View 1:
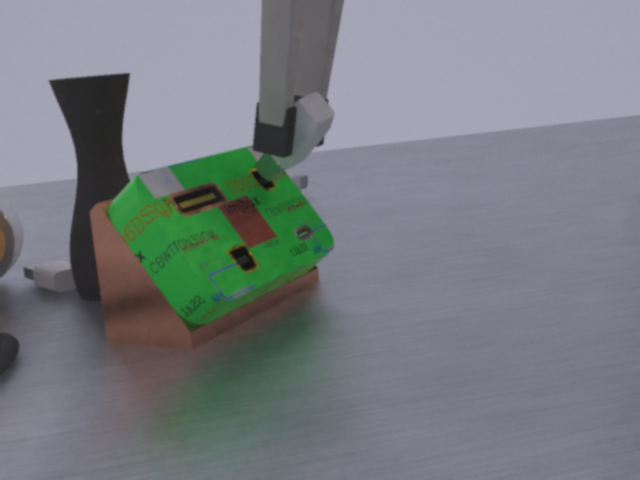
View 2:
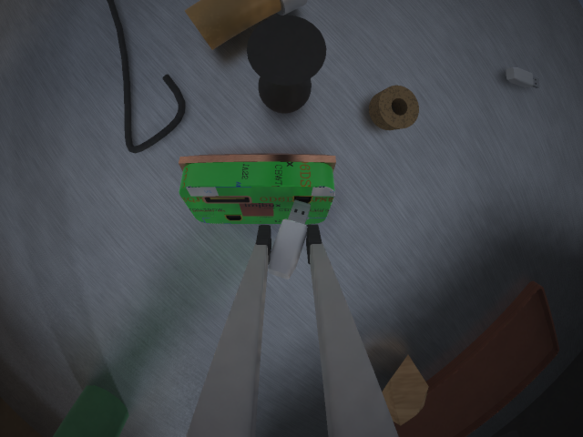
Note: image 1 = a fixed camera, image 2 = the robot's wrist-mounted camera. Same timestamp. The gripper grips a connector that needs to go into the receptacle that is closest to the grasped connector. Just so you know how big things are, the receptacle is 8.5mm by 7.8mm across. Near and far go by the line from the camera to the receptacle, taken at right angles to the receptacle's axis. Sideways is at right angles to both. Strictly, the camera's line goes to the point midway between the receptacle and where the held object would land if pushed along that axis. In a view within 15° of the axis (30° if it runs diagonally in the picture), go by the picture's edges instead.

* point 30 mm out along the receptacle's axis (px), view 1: [321, 122]

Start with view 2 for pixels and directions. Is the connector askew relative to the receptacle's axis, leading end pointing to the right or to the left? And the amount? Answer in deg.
18.4° right

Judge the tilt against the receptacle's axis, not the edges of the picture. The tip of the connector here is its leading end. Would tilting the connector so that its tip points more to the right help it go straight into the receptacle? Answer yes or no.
no
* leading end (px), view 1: [268, 170]
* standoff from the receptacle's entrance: 3.4 mm
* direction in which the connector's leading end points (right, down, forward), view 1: [-0.46, 0.49, 0.74]
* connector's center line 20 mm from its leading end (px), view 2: [290, 241]
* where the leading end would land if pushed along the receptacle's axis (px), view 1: [261, 176]

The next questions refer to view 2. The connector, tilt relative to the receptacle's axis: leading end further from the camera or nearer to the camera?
further

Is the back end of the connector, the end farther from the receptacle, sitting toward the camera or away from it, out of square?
Toward the camera

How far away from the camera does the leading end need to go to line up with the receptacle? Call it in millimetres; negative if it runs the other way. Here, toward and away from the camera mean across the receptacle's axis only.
1.0
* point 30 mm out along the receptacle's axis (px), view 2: [304, 258]
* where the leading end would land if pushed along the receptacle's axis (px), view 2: [302, 199]
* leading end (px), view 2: [302, 205]
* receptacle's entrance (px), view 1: [263, 179]
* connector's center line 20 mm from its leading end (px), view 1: [294, 137]
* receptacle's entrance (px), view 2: [302, 199]

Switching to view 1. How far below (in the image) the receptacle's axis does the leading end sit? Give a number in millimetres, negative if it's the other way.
-1.0

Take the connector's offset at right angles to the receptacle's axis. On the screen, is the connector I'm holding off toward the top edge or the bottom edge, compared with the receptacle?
top
